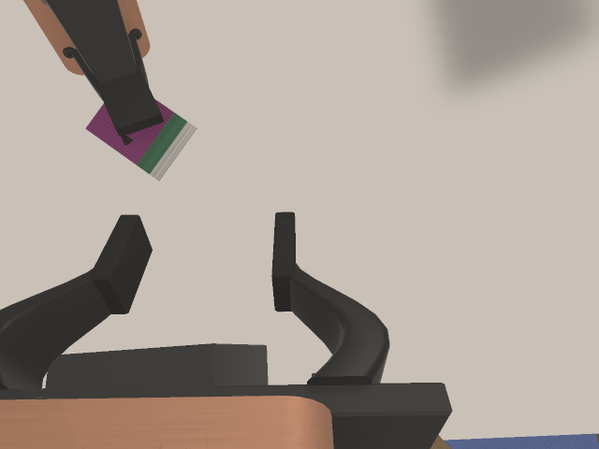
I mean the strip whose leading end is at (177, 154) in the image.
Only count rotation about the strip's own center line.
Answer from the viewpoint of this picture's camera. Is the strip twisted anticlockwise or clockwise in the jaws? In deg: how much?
18° anticlockwise
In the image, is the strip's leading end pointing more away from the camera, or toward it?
toward
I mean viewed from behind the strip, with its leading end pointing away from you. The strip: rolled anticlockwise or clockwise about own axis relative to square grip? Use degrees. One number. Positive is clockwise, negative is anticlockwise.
18
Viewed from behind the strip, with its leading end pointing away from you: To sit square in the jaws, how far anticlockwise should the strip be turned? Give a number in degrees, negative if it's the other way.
18
